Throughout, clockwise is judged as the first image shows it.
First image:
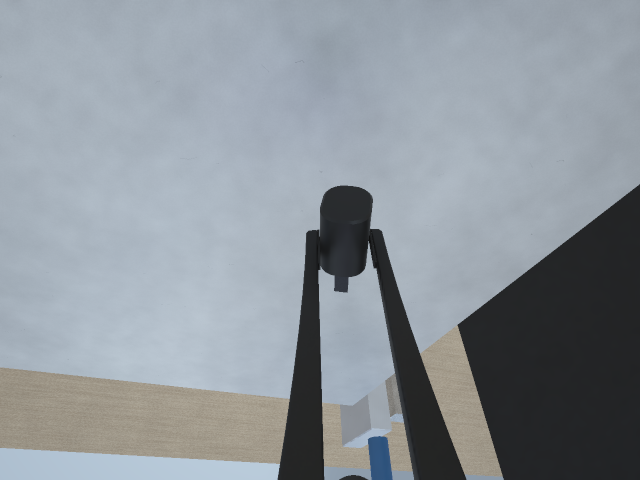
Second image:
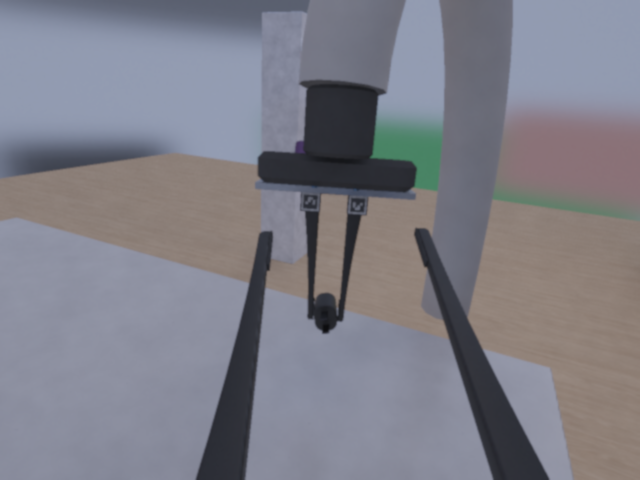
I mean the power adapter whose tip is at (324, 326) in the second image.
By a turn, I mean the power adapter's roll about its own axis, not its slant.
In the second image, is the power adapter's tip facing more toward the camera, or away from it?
Toward
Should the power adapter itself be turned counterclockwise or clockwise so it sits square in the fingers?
Counterclockwise
